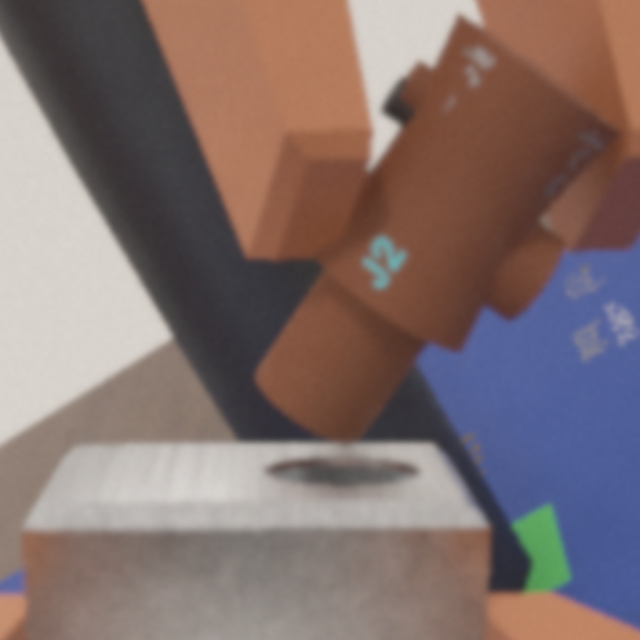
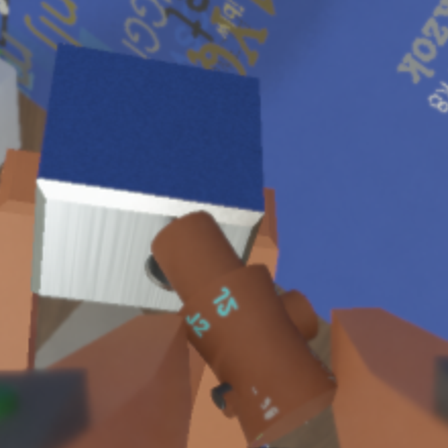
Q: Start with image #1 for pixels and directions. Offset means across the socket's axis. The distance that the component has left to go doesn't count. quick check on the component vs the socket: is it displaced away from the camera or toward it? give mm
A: away from the camera, 12.8 mm

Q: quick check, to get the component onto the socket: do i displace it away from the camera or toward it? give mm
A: toward the camera, 12.8 mm

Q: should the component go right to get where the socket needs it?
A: yes

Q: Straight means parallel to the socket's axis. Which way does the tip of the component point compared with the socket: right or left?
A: Left

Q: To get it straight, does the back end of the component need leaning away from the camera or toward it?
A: Away from the camera
